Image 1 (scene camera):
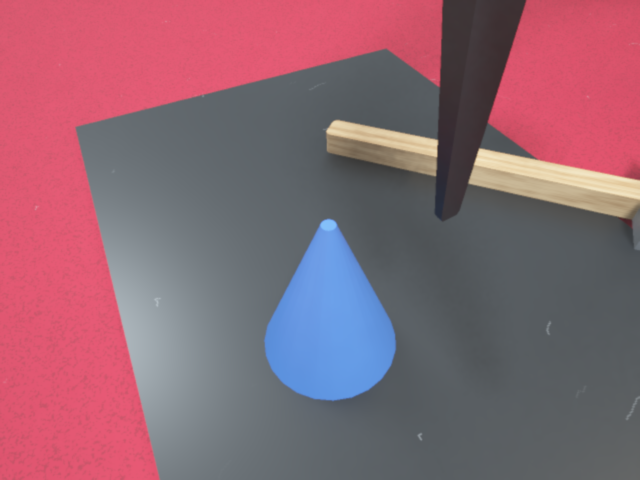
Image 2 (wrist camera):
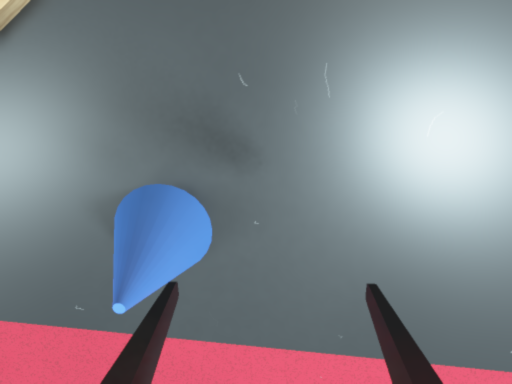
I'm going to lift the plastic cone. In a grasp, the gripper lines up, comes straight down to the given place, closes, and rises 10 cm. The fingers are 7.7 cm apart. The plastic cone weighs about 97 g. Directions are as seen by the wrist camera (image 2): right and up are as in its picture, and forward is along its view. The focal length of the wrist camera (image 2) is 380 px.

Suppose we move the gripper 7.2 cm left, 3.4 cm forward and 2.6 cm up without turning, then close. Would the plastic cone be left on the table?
Yes.
